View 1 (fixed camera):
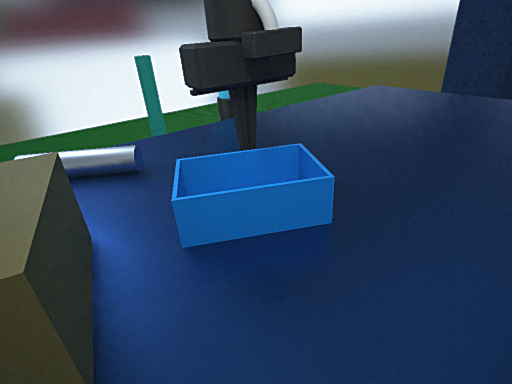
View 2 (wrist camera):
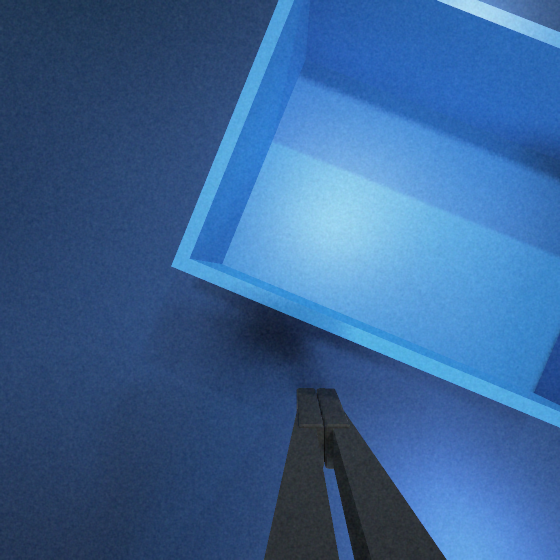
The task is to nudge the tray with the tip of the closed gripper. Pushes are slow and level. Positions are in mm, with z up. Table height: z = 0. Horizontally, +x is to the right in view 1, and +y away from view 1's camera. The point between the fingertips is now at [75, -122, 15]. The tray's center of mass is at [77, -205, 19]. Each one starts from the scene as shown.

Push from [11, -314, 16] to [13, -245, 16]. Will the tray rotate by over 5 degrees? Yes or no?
Yes

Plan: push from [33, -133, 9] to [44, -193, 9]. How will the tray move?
It slides, and turns counterclockwise by about 20° (seen from above).

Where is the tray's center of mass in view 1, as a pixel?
[249, 194]

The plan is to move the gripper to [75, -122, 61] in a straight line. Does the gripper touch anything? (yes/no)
no

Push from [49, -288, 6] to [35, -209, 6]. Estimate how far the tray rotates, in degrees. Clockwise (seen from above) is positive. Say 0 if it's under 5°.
31
